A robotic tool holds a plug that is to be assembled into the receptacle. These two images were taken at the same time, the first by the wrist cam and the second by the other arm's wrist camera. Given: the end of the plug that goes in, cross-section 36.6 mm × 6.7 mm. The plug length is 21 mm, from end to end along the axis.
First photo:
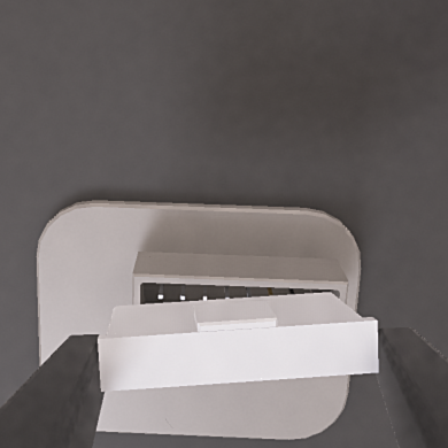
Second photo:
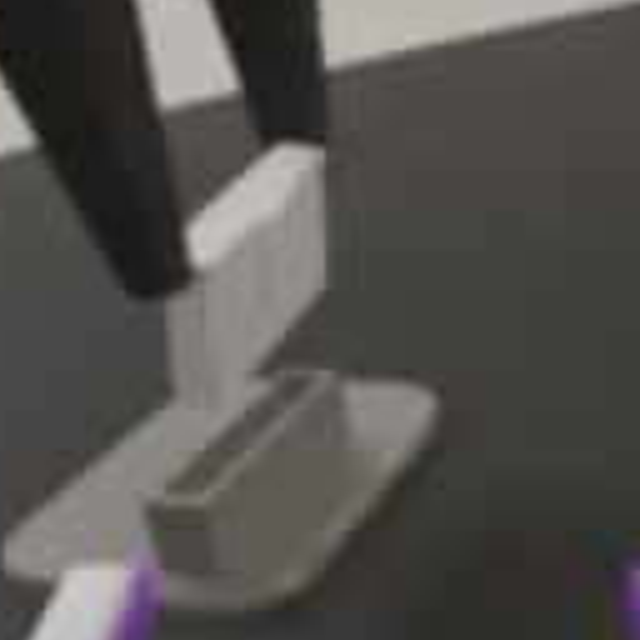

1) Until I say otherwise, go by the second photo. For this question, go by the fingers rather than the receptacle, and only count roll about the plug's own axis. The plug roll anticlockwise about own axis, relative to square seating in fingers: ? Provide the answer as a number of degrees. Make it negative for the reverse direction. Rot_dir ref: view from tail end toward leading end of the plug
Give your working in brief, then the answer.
Across its leading end, its midline runs from (233, 334) to (278, 342)
Square in the fingers, that would run from (233, 334) to (277, 342)
So it's rolled about 1° anticlockwise
Answer: +1

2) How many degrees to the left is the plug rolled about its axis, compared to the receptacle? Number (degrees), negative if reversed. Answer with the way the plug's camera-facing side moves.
-5

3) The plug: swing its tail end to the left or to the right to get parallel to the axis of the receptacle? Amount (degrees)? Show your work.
Leading end at (255, 338)
20 mm back along its center line: (247, 205)
If it were straight, that would be at (223, 200)
The difference has a component of 21.9 px to the right
At about 7.62 px/mm, that's 21.9 / 7.62 = 2.9 mm
Its tail end leans asin(2.9 / 20) = 8° that way, so its leading end points to the left
Answer: Left, 8 degrees

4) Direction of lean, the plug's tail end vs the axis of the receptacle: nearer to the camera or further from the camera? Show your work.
If it were straight, the plug would be seen about 70° from end-on
It's seen about 60° from end-on
Its tail end leans 70 - 60 = 10° nearer to the camera, so its leading end points further from the camera
Answer: Nearer

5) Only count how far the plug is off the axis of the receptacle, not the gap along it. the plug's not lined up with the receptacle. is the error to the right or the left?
to the right

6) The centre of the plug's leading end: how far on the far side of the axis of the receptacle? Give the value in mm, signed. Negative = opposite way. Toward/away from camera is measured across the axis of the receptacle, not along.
+0.7

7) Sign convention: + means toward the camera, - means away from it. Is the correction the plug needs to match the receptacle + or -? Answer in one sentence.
The correction is +.
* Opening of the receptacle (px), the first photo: (238, 303)
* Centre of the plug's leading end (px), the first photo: (224, 318)
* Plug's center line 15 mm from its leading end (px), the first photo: (234, 343)
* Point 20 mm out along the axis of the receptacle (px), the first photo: (245, 358)
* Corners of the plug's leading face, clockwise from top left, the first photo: (113, 305), (332, 291), (334, 331), (115, 345)
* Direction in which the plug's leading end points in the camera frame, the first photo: [-0.04, -0.04, 1.00]
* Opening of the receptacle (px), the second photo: (245, 431)
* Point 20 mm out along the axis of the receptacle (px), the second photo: (213, 299)
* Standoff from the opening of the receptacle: 12.9 mm
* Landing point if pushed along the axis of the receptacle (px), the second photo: (275, 421)
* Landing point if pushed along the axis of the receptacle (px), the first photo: (222, 286)

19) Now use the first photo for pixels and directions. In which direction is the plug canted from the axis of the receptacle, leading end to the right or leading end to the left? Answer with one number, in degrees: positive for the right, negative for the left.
-5

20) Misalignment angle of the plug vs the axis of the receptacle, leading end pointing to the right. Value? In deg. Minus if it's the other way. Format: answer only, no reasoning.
-5

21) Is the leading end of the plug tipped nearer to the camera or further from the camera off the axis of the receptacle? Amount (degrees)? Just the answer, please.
Further, 12 degrees

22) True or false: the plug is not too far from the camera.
True
